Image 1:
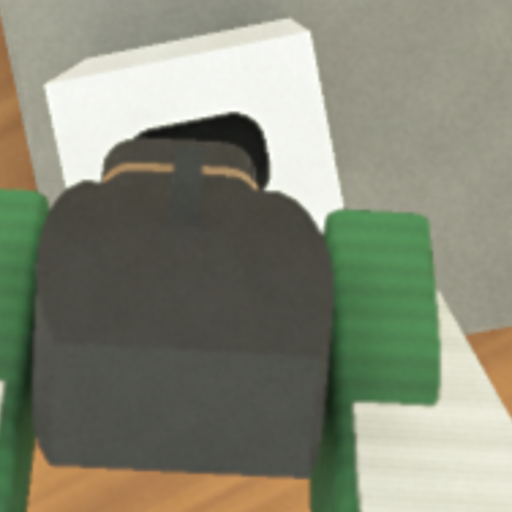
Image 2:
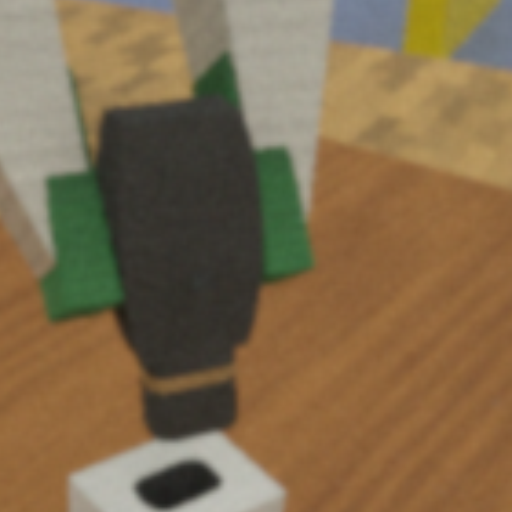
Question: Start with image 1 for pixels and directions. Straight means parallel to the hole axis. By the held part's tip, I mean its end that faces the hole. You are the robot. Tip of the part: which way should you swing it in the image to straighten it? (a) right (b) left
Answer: a

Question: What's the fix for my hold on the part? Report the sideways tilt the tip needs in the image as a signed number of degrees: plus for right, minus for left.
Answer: 2°

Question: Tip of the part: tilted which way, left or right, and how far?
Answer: 2° to the left

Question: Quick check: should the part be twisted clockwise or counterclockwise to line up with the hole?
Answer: counterclockwise

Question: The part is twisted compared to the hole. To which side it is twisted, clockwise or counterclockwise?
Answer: Clockwise

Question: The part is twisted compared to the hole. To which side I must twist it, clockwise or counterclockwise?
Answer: Counterclockwise

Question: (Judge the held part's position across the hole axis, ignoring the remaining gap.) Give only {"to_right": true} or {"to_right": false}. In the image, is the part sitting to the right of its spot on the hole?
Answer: {"to_right": false}

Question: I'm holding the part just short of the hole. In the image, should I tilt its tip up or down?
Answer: Down

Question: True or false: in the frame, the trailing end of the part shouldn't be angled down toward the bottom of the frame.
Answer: True

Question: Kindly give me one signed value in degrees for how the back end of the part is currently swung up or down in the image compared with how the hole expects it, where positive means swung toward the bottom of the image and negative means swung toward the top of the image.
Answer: +9°
